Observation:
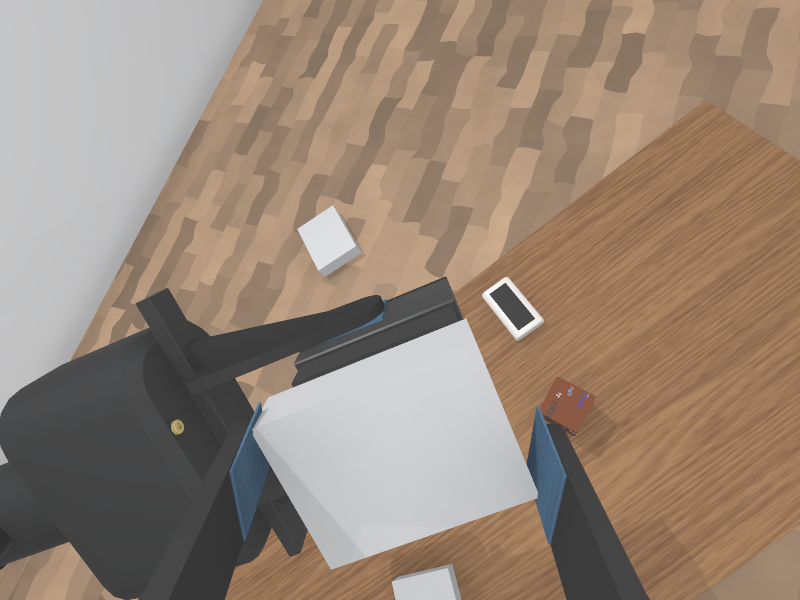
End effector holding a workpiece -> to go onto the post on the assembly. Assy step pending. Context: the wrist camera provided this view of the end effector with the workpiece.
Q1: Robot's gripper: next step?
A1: It's lined up and straight, so guide it straight on.

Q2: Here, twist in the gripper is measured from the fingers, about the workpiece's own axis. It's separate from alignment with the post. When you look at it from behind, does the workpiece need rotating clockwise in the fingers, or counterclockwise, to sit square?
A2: clockwise

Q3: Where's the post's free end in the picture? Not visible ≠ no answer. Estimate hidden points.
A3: [398, 408]

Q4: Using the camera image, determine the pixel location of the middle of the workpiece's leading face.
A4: [398, 427]

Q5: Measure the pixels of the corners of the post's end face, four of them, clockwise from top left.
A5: [291, 383], [455, 318], [503, 431], [347, 488]

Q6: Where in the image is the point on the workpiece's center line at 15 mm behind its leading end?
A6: [397, 458]

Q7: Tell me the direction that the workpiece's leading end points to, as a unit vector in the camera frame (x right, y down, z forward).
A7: [0.01, -0.27, 0.96]

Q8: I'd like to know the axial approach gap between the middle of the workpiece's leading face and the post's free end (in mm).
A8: 11.1 mm

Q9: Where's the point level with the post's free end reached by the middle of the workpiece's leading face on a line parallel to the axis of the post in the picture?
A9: [398, 408]

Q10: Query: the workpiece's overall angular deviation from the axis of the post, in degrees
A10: 0.3°
